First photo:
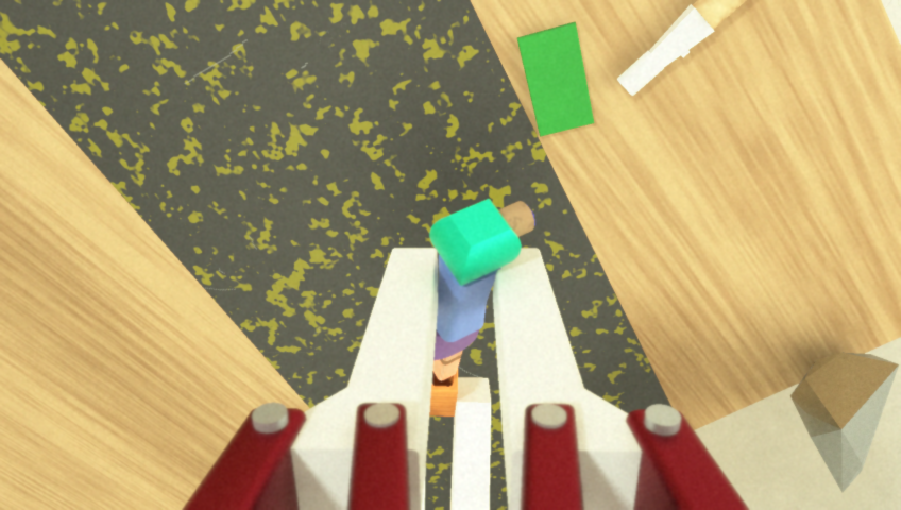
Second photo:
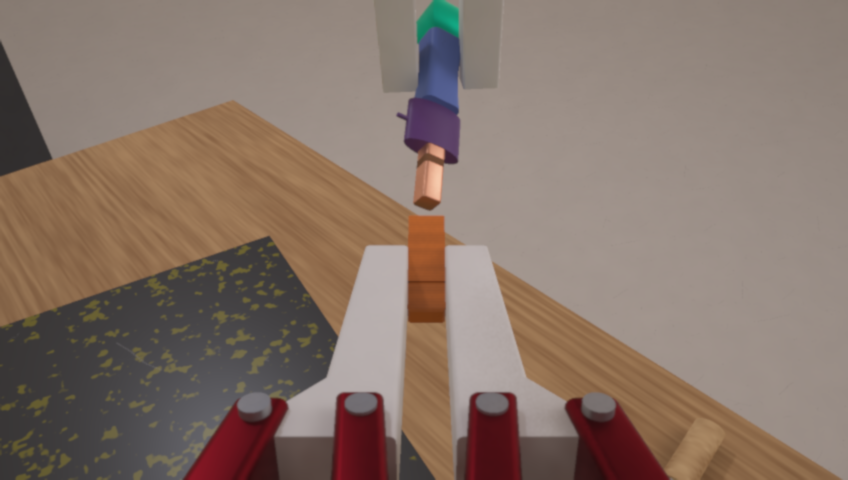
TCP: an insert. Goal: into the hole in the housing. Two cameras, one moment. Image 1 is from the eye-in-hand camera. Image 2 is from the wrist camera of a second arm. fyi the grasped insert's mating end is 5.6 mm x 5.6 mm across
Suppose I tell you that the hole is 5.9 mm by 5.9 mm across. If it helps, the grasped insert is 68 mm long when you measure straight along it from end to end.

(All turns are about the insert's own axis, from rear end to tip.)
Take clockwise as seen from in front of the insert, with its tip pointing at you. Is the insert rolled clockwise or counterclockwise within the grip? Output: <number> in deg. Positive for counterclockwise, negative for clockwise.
-32

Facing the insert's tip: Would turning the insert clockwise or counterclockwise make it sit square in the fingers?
counterclockwise
